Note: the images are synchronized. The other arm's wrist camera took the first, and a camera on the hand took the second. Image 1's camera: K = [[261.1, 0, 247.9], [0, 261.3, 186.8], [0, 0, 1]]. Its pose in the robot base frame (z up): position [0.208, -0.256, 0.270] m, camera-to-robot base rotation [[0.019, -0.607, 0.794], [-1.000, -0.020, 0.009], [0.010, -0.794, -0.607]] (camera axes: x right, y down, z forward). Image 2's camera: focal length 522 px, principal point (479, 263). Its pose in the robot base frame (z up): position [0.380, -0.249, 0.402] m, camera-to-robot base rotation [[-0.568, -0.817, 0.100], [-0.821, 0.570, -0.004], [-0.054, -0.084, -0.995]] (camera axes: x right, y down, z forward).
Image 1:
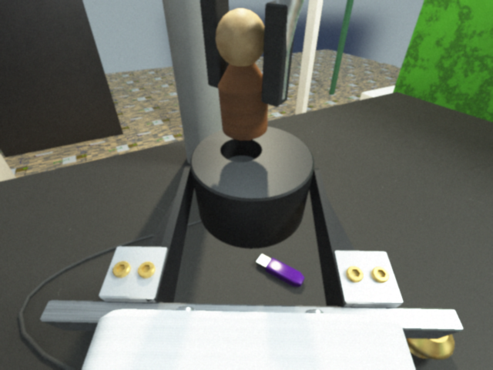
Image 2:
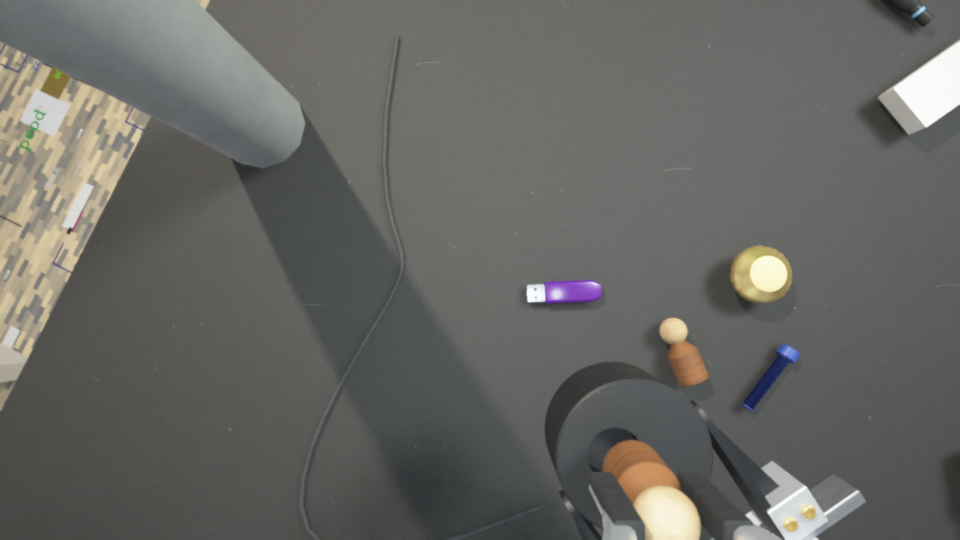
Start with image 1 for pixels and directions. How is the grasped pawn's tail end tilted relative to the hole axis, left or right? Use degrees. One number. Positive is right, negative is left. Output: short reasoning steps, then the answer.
Leading end at (245, 128)
30 mm back along its center line: (241, 54)
If it were straight, that would be at (244, 54)
The difference has a component of 2.7 px left
At about 2.8 px/mm, that's 2.7 / 2.8 = 1.0 mm
Its tail end leans asin(1.0 / 30) = 2° that way, so its leading end points right
Final answer: -2
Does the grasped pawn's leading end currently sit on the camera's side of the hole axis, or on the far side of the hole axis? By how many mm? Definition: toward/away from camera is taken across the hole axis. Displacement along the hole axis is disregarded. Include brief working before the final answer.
Image 1: leading end at (245, 128), hole at (241, 149)
Image 2: leading end at (631, 468), hole at (615, 455)
Let g be the gap along the axis, d the offset away from image 1's camera, and s the offset to the right in image 1
s ≈ 1.8 mm
In image 1 it looks 8.8 mm out along the axis: 0.82 g + 0.57 d - 0.01 s = 8.8
In image 2 it looks 6.2 mm out along the axis: 0.41 g - 0.91 d - 0.03 s = 6.2
Solving: g = 11.8 mm, d = -1.5 mm
Final answer: 1.5 mm to the camera's side
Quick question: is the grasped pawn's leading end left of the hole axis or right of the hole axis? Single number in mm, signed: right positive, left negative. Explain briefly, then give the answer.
Leading end at (245, 128), hole at (241, 149)
Gap along the axis ≈ 11.8 mm
Pushed straight in, it lands at (245, 151)
Its miss has a component of 3.9 px right
Scale that way ≈ 2.14 px/mm
Offset = 3.9 / 2.14 = 1.8 mm
Final answer: 1.8
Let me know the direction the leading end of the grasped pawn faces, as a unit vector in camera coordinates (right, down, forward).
[0.03, 0.74, 0.67]
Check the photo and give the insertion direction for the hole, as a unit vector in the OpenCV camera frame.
[0.00, 0.73, 0.68]
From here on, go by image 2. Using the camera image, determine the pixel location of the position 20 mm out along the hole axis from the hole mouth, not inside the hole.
(631, 478)
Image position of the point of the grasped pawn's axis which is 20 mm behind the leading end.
(649, 496)
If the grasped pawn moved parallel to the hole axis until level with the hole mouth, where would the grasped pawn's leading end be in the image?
(622, 455)
